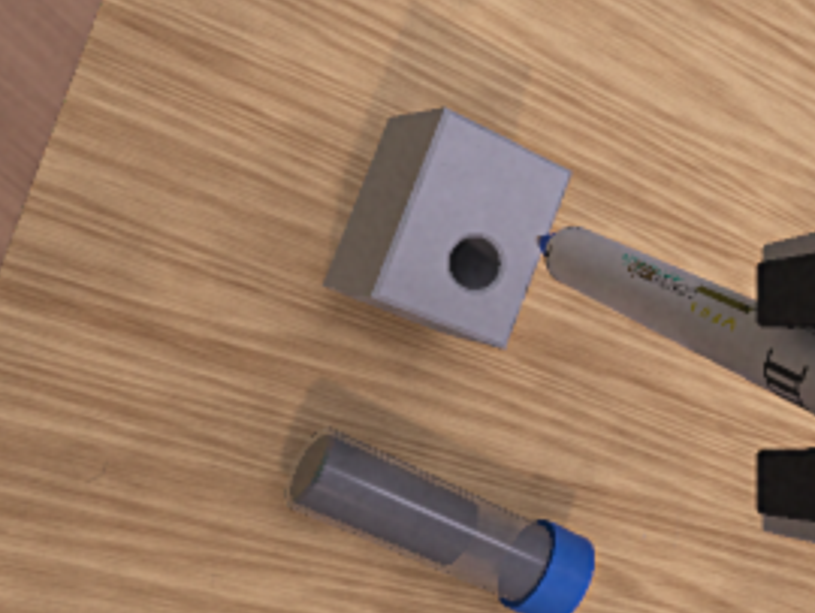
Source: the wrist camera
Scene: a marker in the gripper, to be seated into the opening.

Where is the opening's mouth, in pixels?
[476, 263]

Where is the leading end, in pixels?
[537, 239]

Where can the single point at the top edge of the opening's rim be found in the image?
[478, 236]

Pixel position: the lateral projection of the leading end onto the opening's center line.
[542, 271]

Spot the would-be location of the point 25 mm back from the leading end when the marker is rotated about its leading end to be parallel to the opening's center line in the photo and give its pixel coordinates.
[590, 242]

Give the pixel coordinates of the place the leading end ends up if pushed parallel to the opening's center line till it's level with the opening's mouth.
[472, 234]

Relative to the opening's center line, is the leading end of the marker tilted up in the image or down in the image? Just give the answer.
up

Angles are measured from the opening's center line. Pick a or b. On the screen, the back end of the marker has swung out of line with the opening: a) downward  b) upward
a

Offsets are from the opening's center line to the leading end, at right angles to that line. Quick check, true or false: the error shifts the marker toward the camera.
True

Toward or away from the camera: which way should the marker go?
Away from the camera

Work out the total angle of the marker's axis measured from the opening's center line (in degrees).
9.0
